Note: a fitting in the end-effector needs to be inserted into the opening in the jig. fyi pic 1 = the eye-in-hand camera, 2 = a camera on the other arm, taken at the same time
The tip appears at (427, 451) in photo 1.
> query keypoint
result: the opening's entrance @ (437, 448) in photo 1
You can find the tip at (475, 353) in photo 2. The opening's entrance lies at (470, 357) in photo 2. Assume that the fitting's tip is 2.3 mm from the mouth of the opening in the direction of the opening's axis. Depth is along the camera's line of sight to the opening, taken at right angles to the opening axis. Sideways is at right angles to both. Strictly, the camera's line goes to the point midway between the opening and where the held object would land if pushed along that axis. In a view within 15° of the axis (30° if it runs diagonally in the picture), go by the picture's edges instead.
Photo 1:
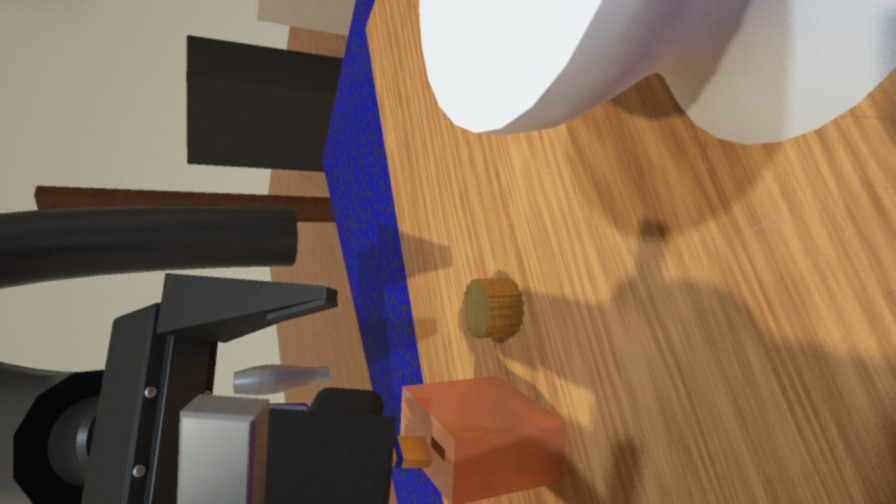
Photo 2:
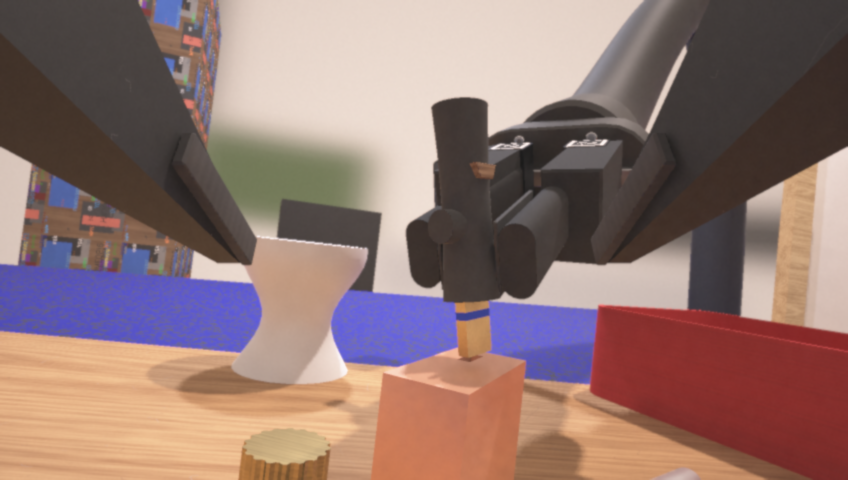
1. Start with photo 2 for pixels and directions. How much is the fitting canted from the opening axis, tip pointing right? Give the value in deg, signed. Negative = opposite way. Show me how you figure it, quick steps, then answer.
Tip at (475, 353)
50 mm back along its center line: (464, 183)
If it were straight, that would be at (494, 183)
The difference has a component of 29.3 px left
At about 3.41 px/mm, that's 29.3 / 3.41 = 8.6 mm
Its rear end leans asin(8.6 / 50) = 10° that way, so its tip points right
=> 10
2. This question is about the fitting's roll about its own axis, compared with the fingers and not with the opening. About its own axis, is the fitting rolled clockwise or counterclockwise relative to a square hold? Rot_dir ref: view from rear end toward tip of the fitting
clockwise
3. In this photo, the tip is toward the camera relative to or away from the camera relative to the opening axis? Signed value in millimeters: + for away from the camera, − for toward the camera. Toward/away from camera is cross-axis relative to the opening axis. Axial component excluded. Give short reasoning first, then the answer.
Photo 2: tip at (475, 353), opening at (470, 357)
Photo 1: tip at (427, 451), opening at (437, 448)
Let g be the gap along the axis, d the offset away from photo 2's camera, and s the offset to the right in photo 2
s ≈ 1.3 mm
In photo 2 it looks 1.4 mm out along the axis: 0.98 g + 0.2 d = 1.4
In photo 1 it looks 3.7 mm out along the axis: 0.92 g - 0.38 d + 0.06 s = 3.7
Solving: g = 2.3 mm, d = -4.1 mm
=> -4.1
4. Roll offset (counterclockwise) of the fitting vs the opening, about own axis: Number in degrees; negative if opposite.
-17
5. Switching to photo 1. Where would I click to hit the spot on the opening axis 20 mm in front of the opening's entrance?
(381, 457)
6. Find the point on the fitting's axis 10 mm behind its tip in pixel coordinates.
(399, 451)
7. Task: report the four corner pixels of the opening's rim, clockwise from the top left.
(431, 435), (445, 450), (444, 462), (430, 446)
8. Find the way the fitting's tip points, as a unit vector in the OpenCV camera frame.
[0.92, 0.16, 0.37]
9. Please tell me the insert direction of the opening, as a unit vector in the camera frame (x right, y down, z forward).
[0.91, 0.00, 0.42]
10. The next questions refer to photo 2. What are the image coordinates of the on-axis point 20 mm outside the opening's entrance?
(477, 291)
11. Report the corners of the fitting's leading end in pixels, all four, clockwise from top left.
(459, 356), (481, 349), (491, 350), (468, 357)
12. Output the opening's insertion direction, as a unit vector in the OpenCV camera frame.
[-0.11, 0.99, -0.03]
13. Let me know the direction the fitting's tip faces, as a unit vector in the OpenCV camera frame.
[0.06, 1.00, -0.03]
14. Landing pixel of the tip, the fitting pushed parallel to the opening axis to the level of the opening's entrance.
(474, 361)
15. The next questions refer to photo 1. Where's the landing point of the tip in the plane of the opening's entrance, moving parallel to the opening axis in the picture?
(433, 450)
